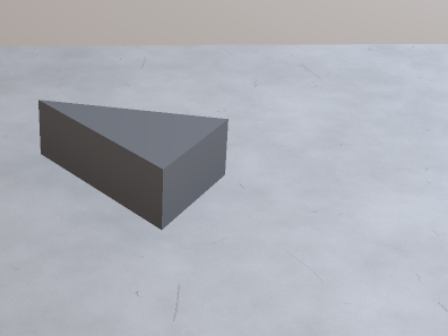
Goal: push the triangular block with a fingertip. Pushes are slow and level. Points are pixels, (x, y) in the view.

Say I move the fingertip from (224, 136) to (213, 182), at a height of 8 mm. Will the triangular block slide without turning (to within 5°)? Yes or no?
No
